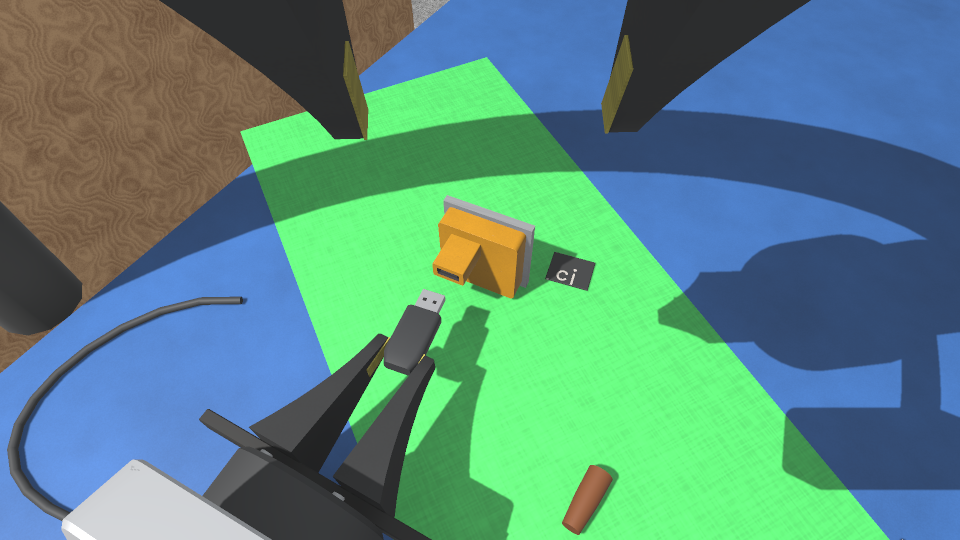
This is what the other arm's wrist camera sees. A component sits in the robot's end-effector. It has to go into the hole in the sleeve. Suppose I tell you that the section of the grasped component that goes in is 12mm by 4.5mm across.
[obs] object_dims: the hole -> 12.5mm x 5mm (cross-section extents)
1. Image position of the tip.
(434, 294)
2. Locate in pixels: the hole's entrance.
(447, 274)
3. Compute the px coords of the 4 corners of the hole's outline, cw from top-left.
(436, 267), (458, 276), (459, 281), (437, 273)
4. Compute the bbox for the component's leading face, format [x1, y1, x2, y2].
[423, 288, 445, 300]
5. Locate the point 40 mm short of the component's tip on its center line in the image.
(400, 361)
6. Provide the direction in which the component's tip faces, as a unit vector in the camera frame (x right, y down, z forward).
[0.34, -0.75, 0.57]
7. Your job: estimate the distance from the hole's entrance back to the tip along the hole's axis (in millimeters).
14.2 mm
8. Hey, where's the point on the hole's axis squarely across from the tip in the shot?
(435, 295)
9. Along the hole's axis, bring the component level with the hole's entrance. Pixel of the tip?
(447, 273)
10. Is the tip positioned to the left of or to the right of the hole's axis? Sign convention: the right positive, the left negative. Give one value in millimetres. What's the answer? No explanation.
-0.7
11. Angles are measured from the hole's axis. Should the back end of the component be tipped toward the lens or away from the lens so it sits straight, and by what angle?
Away from the lens, 3.3°
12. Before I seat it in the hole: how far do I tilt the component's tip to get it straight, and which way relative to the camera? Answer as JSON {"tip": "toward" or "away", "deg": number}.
{"tip": "toward", "deg": 3.3}
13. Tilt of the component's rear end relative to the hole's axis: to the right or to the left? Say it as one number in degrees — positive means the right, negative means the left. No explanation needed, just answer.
3.9
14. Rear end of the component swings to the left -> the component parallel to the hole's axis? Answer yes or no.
yes
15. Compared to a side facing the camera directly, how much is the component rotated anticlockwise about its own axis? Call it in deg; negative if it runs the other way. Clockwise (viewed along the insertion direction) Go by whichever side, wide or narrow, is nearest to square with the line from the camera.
17.6
